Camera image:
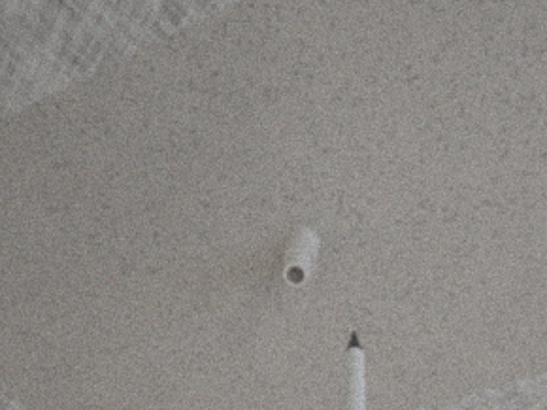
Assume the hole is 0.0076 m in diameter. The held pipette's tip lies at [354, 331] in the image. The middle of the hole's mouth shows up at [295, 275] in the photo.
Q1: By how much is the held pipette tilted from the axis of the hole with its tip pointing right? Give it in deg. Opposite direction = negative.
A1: -0.4
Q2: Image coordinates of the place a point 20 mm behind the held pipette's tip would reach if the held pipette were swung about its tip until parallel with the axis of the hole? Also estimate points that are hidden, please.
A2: [354, 359]
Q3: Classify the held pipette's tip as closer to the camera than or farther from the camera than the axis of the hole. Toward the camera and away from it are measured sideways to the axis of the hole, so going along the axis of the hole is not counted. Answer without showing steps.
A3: Farther
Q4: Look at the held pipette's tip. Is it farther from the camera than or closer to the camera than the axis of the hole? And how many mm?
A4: 3 mm farther
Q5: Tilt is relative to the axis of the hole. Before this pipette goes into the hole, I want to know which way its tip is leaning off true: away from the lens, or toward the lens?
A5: Toward the lens
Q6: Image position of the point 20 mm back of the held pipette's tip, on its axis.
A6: [354, 361]
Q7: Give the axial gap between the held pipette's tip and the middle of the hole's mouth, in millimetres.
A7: 39
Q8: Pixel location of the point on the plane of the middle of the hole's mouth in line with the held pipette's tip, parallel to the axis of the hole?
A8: [353, 291]
